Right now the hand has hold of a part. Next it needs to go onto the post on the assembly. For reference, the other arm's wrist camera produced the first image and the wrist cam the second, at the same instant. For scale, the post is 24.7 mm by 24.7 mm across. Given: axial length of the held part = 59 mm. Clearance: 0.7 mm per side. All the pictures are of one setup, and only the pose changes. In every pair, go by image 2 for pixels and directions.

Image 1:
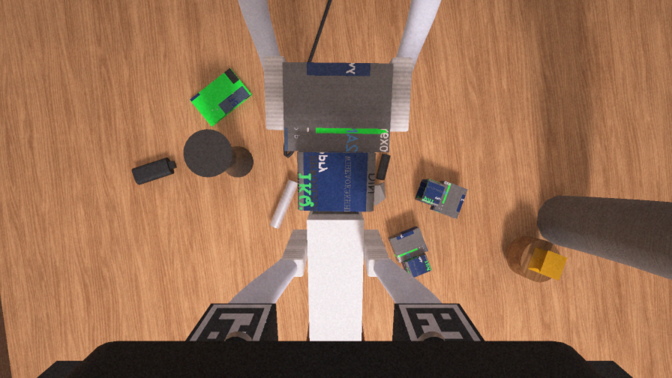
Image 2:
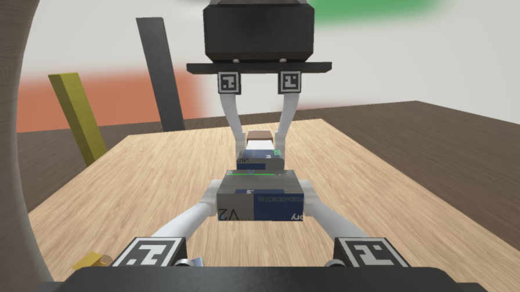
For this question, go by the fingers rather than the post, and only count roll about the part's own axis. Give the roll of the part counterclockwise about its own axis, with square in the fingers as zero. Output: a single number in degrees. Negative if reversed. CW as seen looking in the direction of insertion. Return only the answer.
0
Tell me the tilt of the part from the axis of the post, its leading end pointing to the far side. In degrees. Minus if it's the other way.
-1
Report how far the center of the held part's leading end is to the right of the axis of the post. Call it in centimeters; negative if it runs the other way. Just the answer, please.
-0.02

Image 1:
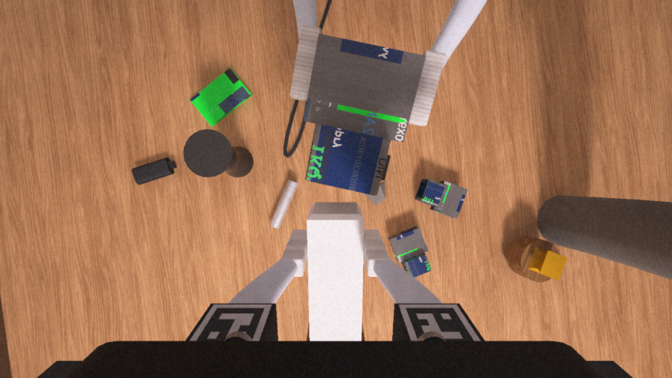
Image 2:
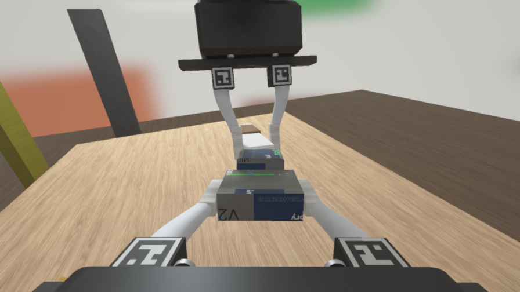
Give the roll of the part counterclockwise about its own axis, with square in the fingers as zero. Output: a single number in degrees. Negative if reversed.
0
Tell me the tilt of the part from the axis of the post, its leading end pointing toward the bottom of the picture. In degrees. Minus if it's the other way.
0
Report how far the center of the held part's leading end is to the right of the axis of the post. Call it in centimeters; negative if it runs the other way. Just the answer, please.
-0.30
